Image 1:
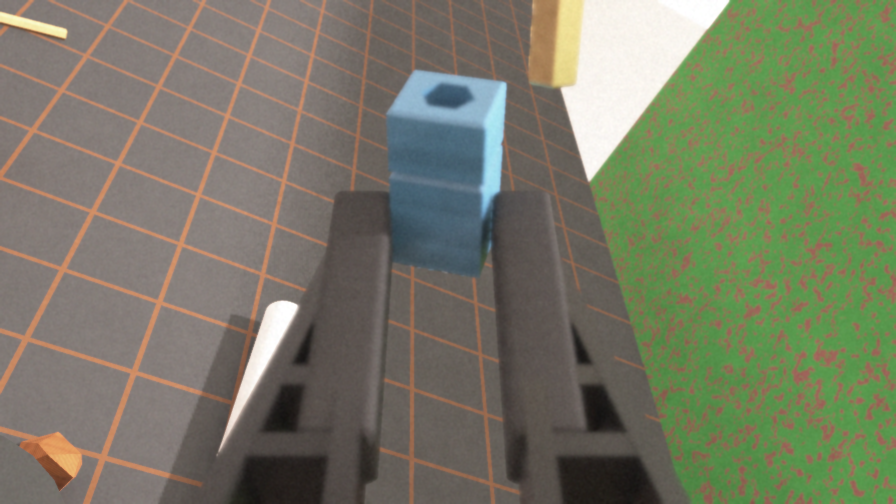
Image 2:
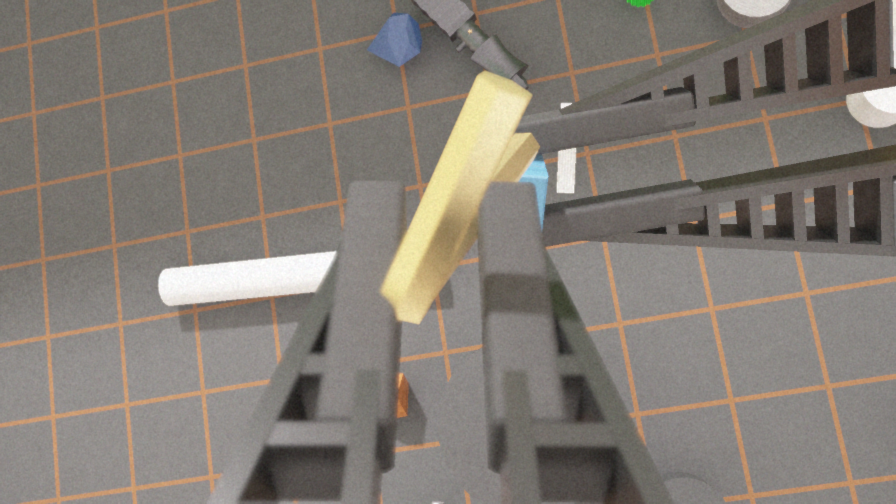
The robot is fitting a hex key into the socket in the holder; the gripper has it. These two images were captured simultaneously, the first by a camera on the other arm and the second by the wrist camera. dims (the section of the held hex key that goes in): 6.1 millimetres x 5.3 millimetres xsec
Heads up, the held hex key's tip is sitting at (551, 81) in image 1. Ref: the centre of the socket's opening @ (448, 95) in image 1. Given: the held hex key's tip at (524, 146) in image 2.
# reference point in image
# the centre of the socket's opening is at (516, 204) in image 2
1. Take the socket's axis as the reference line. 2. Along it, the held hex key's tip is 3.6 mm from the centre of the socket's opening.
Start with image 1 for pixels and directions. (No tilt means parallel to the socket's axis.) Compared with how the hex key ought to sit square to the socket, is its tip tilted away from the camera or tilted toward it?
Toward it

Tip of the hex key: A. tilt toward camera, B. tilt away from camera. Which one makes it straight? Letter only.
B

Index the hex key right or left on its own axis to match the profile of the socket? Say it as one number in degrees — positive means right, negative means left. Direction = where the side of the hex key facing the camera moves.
20

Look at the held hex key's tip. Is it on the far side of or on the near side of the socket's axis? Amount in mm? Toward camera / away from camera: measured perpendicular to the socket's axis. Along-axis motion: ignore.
near side, 2.2 mm

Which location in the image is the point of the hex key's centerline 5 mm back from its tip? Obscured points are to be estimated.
(555, 37)

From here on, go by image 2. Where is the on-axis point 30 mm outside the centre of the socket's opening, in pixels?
(522, 253)

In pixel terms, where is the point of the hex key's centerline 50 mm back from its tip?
(456, 230)

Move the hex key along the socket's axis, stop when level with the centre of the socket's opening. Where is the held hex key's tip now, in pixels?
(523, 143)

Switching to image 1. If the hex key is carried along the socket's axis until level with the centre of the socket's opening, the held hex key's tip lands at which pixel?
(548, 109)

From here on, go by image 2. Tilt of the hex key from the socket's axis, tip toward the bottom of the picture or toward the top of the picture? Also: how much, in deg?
up, 2°

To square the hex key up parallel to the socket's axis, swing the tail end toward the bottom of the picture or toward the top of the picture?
up

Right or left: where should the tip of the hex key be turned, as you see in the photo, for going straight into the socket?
left

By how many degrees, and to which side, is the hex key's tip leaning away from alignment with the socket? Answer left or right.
12 degrees, right
